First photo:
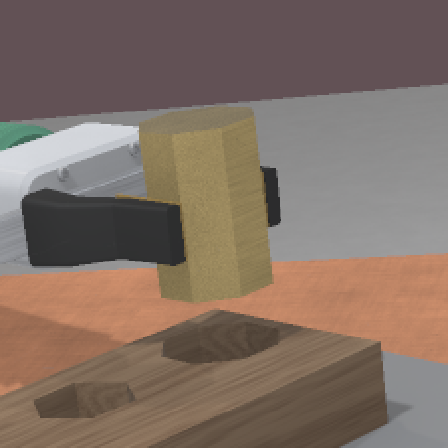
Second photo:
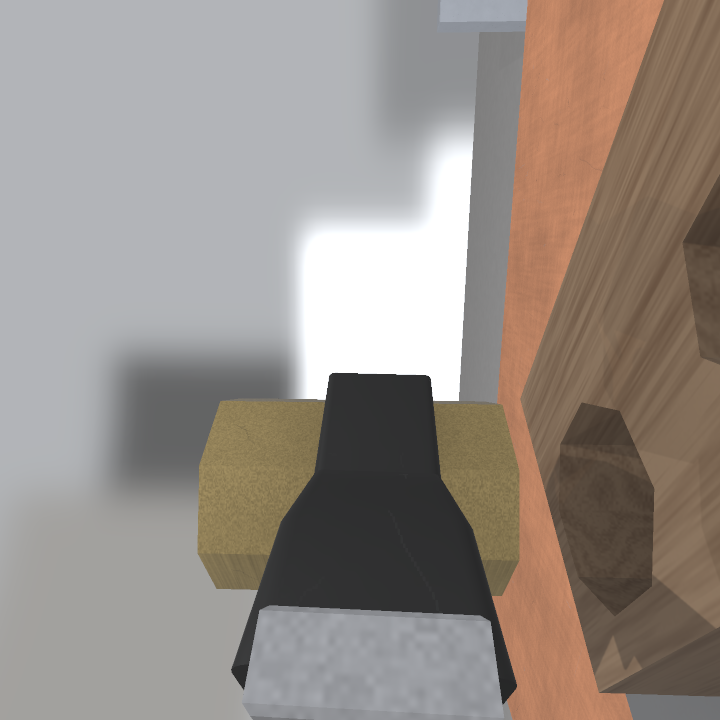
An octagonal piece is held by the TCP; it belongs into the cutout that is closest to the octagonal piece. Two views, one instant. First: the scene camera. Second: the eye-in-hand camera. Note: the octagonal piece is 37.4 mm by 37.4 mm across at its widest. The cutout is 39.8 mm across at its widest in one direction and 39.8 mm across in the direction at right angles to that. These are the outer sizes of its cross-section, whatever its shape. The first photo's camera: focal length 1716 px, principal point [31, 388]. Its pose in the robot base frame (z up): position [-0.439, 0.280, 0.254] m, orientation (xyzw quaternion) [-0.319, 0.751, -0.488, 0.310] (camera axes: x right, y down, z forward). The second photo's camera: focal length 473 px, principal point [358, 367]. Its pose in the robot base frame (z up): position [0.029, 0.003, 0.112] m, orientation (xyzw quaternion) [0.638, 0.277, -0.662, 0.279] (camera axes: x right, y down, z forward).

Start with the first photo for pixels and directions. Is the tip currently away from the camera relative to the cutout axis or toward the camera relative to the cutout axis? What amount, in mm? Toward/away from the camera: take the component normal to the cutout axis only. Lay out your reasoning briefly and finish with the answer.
The first photo: tip at [216, 283], cutout at [220, 342]
The second photo: tip at [492, 490], cutout at [596, 501]
Let g be the gap along the axis, d the offset away from the first photo's camera, and s the offset to the right in the first photo
s ≈ 1.1 mm
In the first photo it looks 19.8 mm out along the axis: 0.95 g + 0.32 d = 19.8
In the second photo it looks -1.7 mm across the axis (down is positive): 0.97 d - 0.23 s = -1.7
Solving: g = 21.3 mm, d = -1.5 mm
Final answer: 1.5 mm toward
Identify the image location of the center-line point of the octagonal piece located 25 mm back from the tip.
[207, 212]
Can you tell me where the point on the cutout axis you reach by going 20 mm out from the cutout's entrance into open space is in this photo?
[213, 286]
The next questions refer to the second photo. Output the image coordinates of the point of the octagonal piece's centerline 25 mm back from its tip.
[374, 488]
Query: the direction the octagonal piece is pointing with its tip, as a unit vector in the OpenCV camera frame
[1.00, 0.01, -0.03]
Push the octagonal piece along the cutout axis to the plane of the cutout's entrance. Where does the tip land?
[594, 492]
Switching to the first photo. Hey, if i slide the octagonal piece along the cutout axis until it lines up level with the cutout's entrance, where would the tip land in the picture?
[223, 343]
